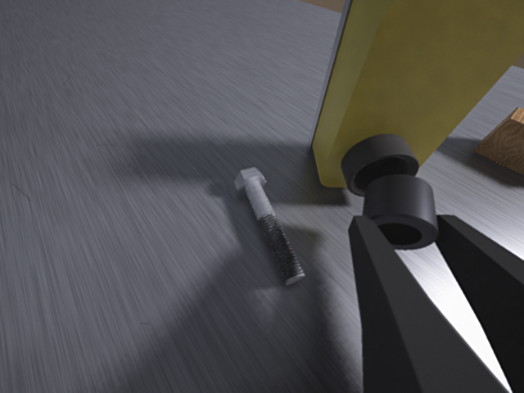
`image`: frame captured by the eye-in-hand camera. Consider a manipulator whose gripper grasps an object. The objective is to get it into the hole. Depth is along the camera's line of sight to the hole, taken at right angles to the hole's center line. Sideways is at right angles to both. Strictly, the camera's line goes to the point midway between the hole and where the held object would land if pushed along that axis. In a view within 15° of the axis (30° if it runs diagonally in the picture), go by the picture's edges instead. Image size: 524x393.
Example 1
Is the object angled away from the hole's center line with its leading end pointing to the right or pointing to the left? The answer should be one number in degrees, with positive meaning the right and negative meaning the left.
17
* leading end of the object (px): (396, 195)
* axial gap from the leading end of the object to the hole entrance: 16 mm
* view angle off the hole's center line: 55°
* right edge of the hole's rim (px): (409, 167)
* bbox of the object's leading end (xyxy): [364, 174, 433, 212]

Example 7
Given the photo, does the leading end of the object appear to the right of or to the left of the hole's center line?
right

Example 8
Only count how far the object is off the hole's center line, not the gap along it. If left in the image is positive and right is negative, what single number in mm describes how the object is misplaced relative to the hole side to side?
-3 mm
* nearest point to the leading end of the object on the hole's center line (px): (393, 204)
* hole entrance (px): (381, 178)
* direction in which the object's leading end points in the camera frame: [0.35, -0.76, 0.55]
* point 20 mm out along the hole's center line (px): (396, 212)

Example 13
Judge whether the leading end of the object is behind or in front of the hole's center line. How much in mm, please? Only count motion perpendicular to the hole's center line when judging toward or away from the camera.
7 mm in front
